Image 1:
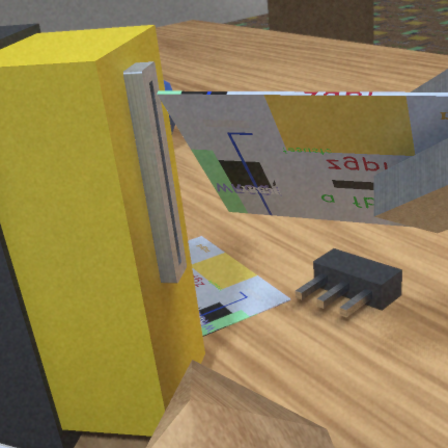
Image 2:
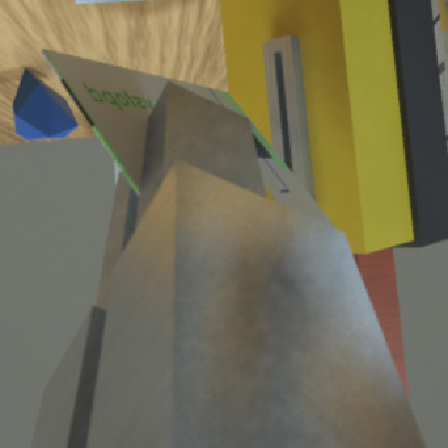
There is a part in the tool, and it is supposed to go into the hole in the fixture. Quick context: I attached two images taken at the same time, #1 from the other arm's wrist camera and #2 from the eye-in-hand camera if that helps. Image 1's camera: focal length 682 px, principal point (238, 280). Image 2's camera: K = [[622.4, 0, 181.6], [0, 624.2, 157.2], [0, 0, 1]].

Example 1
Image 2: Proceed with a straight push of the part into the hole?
No. Tilt the part's tail end 12° further from the camera, pivoting on its leading end. Roll it 34° clockwise, as seen from its tail end. Move the part 6.7 mm toward the top of the picture and 4.8 mm further from the camera. Then push it straight in.

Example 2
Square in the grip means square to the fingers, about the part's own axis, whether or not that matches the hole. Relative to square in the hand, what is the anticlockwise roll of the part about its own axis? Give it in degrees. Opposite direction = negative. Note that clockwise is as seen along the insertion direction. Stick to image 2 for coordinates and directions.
-12

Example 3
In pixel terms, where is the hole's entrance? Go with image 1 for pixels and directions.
(166, 179)

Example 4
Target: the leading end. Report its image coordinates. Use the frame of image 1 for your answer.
(197, 158)

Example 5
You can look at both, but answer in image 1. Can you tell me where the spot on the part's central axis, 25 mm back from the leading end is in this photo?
(282, 162)

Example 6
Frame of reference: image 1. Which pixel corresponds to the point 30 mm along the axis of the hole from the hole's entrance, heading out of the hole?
(268, 177)

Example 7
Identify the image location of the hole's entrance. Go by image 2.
(285, 136)

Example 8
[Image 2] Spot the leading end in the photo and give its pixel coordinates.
(279, 158)

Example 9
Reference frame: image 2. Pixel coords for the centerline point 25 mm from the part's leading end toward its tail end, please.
(245, 157)

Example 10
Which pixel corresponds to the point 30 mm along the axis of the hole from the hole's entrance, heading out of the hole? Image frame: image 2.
(229, 134)

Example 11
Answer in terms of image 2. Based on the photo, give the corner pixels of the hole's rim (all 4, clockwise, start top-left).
(273, 52), (280, 50), (297, 223), (290, 223)

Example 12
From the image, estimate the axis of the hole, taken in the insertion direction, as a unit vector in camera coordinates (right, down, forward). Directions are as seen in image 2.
[0.66, -0.01, 0.75]

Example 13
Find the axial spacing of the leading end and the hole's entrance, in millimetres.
11.2

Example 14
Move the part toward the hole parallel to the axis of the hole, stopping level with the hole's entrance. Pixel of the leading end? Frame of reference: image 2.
(298, 157)

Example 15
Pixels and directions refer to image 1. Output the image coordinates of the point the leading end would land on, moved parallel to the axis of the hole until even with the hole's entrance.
(158, 159)

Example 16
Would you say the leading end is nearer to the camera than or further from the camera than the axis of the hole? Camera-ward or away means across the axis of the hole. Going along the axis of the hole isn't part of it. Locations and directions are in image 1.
Nearer

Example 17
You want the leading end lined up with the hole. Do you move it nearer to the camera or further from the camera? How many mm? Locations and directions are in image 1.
6.2 mm further
